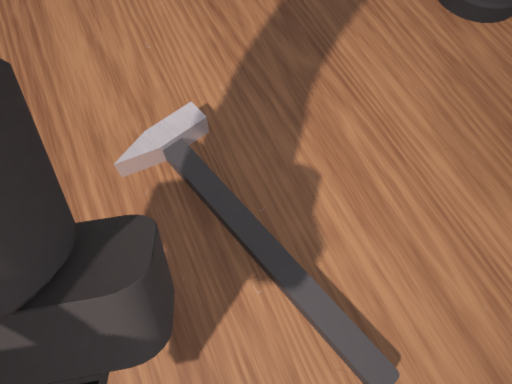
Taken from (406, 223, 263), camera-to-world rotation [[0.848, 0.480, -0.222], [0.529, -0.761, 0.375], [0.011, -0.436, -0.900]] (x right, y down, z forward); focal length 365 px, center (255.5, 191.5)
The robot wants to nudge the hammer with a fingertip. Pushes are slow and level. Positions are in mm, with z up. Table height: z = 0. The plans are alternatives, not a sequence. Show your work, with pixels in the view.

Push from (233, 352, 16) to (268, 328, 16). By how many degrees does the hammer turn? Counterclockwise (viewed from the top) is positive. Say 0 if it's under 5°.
Center of mass: (182, 153)
Path: (160, 104) to (176, 142)
Looking along the push, its line passes 1 mm right of the center of mass.
That leaves almost no lever to turn it.
Answer: 0

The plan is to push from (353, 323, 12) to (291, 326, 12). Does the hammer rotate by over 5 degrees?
Center of mass: (182, 153)
Path: (263, 201) to (198, 161)
Looking along the push, its line passes 1 mm right of the center of mass.
The fingertip meets that side 76° from head-on, so it slides along it, and the force ends up left of the center of mass.
That turns it clockwise.
Answer: Yes
